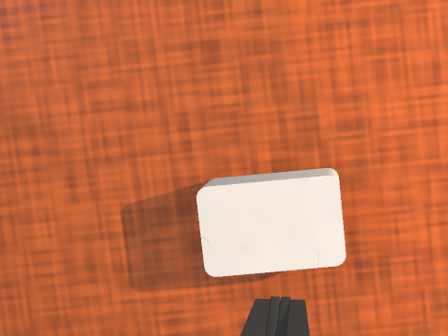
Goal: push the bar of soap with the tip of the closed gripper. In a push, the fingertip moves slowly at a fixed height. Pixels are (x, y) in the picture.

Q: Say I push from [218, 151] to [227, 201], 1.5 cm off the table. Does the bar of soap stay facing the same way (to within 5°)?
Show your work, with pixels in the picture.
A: In the picture, it goes mostly down.
The center of mass is at [273, 220].
The push's line passes left of the center of mass.
Pushing down, left of the center of mass, turns it counterclockwise.
Answer: No
